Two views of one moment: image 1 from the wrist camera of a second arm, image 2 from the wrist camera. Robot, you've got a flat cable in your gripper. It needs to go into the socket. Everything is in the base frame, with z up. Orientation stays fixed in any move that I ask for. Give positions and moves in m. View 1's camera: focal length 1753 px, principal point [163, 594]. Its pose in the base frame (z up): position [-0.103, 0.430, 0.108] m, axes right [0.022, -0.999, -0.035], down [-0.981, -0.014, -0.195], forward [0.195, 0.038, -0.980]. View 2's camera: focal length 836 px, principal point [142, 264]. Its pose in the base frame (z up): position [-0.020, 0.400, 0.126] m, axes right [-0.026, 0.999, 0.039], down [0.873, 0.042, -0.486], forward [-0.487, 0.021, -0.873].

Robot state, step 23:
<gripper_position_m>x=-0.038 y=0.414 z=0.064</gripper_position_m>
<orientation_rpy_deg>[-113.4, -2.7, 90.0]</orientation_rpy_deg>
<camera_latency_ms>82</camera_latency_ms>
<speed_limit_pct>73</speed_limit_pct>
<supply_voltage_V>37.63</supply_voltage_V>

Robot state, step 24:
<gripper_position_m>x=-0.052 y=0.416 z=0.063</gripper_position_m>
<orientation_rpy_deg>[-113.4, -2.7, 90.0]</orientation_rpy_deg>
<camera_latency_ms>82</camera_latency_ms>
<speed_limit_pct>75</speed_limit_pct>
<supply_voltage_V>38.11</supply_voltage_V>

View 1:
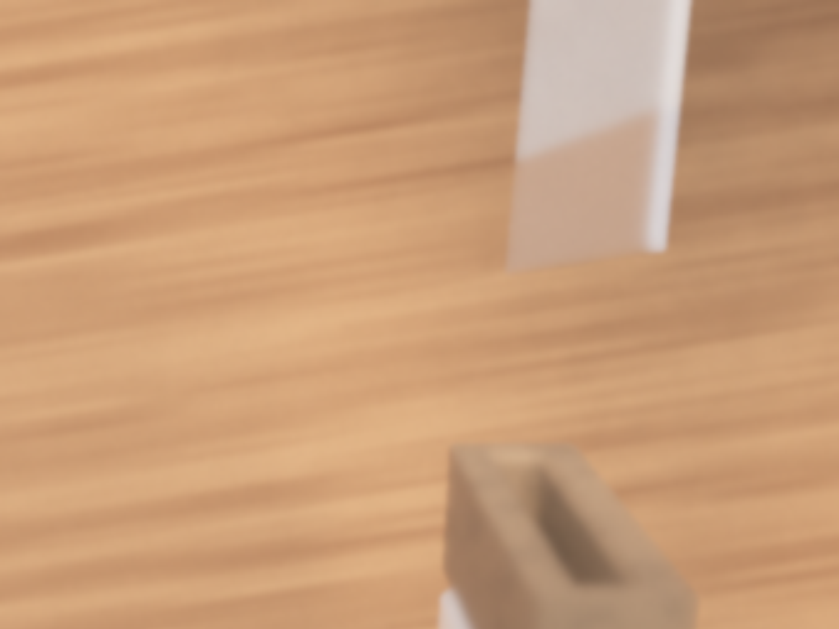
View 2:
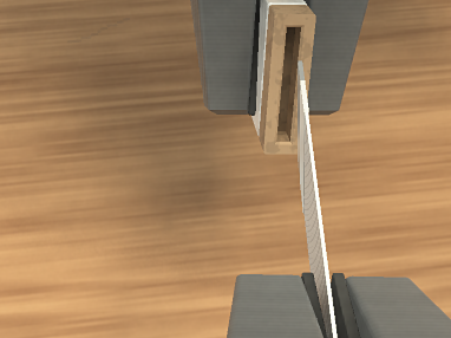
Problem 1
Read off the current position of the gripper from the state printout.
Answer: x=-0.052 y=0.416 z=0.063
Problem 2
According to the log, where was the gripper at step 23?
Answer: x=-0.038 y=0.414 z=0.064
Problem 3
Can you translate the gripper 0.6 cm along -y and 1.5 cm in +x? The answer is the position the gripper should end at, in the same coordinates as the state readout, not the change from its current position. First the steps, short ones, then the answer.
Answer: Now at x=-0.052 y=0.416 z=0.063
Move by x=0.015 y=-0.006 z=0.000
x: -0.052 + 0.015 = -0.037
y: 0.416 - 0.006 = 0.410
z: 0.063 + 0.000 = 0.063
Answer: x=-0.037 y=0.410 z=0.063
